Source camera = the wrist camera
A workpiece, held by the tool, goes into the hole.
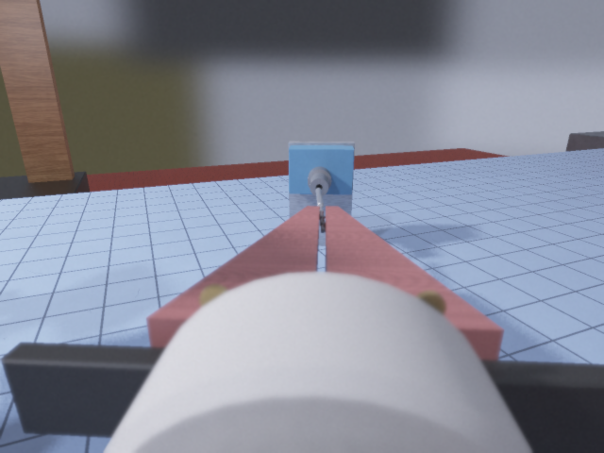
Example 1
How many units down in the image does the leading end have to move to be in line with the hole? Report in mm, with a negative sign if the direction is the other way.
0.4
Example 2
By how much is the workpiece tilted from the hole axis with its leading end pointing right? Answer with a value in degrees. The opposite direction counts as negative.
-3
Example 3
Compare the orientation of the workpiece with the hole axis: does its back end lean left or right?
right
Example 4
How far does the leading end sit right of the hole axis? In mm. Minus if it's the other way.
-0.3
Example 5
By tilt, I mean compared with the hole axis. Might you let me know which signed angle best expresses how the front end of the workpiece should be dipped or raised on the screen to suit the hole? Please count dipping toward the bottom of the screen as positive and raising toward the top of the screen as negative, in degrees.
+2°
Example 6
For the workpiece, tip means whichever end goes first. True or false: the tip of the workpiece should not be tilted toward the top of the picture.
True
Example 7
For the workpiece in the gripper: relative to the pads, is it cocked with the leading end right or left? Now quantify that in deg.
3° left
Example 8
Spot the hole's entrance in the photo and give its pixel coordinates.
[319, 187]
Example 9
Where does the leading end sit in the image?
[318, 190]
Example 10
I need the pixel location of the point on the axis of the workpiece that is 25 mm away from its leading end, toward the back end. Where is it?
[320, 204]
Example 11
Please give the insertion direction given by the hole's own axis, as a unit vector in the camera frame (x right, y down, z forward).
[0.06, -0.34, 0.94]
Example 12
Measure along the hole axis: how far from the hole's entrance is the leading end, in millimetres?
Unclear when looking along the axis: probably 1 to 25 mm. A look from the side would settle it.
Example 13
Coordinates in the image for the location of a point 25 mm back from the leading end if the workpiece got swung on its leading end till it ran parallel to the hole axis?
[317, 202]
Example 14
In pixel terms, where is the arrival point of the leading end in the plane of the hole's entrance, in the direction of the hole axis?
[318, 186]
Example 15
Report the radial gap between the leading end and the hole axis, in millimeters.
0.5
